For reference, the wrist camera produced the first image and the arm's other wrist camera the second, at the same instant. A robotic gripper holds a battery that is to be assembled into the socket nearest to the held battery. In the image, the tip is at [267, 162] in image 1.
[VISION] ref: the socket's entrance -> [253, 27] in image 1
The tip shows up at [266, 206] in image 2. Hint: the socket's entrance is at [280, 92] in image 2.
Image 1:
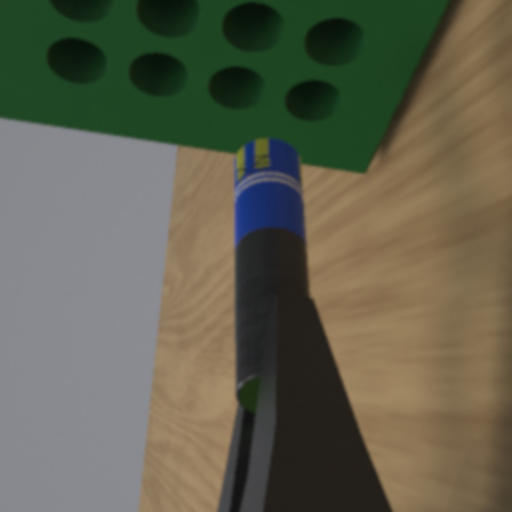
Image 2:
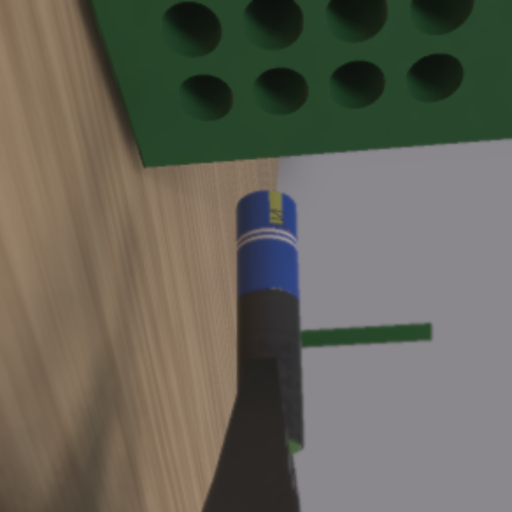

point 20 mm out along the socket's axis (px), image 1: [251, 115]
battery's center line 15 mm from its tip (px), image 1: [270, 232]
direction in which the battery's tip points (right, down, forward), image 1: [-0.03, -0.80, 0.59]
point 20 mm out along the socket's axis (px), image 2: [281, 168]
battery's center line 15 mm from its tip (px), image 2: [267, 282]
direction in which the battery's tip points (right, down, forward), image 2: [-0.02, -0.94, 0.35]
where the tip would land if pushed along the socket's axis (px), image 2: [266, 92]
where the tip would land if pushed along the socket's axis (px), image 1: [268, 31]
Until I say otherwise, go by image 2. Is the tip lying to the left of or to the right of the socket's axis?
left
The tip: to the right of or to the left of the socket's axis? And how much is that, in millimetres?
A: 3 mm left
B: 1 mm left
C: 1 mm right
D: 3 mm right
A
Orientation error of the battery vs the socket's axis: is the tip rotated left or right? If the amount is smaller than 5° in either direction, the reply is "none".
none
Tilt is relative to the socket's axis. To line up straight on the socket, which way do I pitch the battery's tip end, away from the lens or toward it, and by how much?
Away from the lens, 8°
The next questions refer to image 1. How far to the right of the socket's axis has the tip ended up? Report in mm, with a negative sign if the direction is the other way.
+3
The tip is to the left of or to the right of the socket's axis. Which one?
right
